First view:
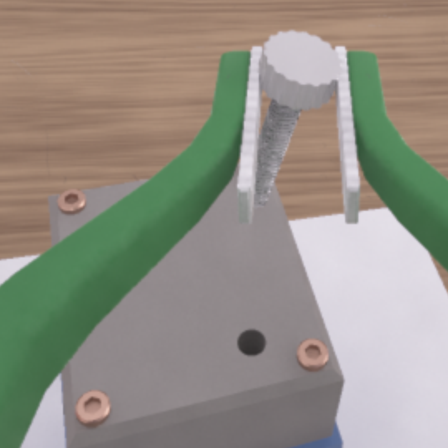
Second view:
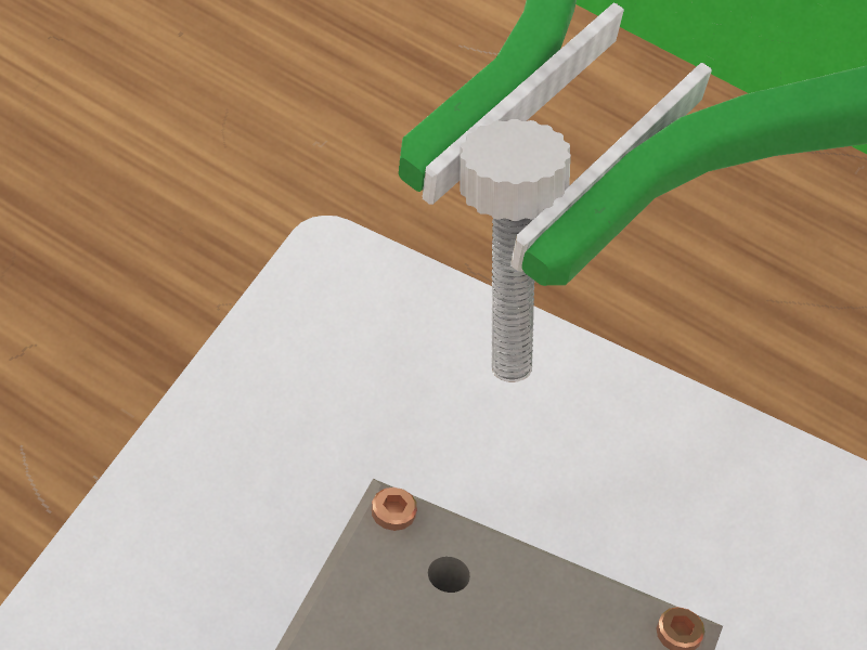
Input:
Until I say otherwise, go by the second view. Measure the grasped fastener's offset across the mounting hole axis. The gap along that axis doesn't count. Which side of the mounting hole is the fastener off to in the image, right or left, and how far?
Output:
Right, 1.5 mm
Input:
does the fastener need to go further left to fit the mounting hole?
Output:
yes
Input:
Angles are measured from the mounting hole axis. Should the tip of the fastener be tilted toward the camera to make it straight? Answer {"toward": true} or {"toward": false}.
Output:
{"toward": false}
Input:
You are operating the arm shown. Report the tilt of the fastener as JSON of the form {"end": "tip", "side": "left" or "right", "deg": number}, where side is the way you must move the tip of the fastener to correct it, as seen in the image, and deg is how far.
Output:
{"end": "tip", "side": "left", "deg": 9.8}
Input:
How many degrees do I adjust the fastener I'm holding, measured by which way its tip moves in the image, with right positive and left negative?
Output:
-9.8°
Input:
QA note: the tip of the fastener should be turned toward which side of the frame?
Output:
Left
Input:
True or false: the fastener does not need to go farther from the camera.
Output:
False
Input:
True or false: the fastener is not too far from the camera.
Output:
True
